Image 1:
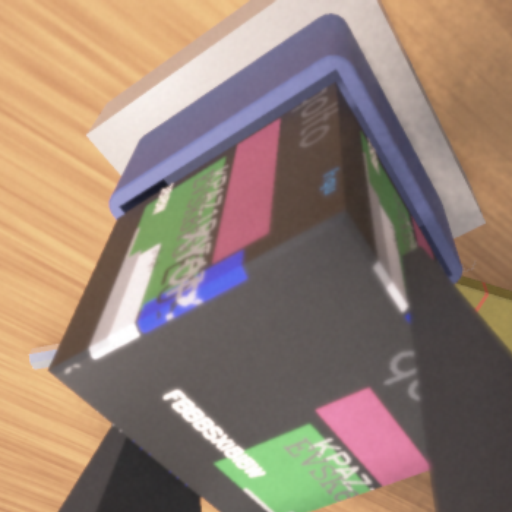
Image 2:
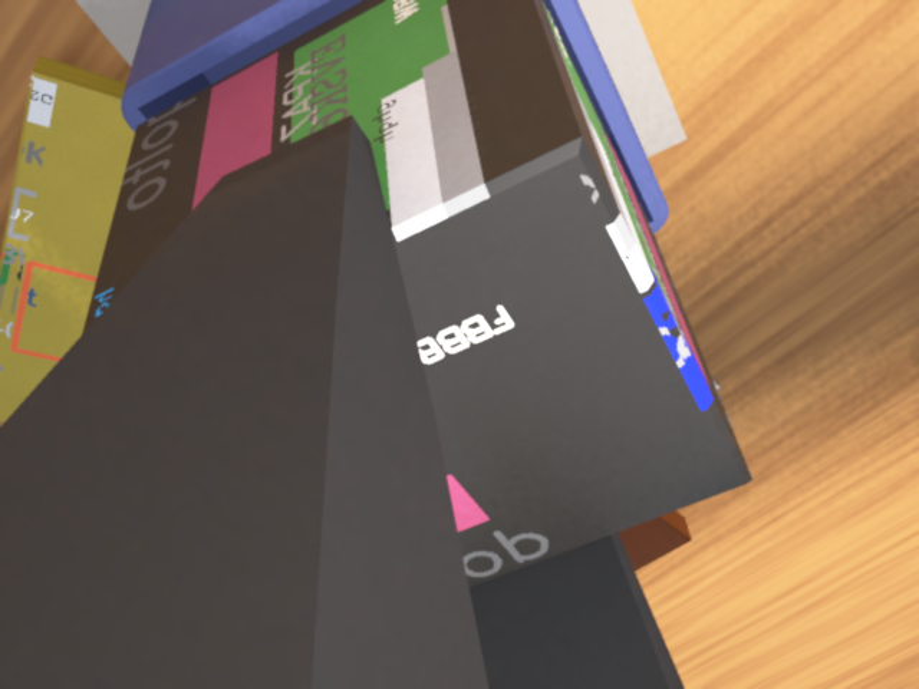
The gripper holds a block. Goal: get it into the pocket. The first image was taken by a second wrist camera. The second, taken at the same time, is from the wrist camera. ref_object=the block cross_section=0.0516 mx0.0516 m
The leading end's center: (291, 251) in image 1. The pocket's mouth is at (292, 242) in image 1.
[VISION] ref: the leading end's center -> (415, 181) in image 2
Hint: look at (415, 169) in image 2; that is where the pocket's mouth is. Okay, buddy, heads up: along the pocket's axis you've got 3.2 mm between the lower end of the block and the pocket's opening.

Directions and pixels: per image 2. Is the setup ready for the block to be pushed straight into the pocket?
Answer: Yes. It's lined up and straight, so guide it straight in.
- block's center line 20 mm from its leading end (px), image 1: (289, 308)
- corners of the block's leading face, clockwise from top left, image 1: (124, 217), (333, 86), (446, 282), (261, 368)
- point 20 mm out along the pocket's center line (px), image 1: (289, 297)
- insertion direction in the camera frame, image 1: [0.01, -0.66, 0.75]
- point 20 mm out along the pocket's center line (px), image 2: (426, 258)
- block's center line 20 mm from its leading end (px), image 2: (426, 274)
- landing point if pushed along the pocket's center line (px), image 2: (413, 168)
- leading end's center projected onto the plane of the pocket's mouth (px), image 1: (292, 243)
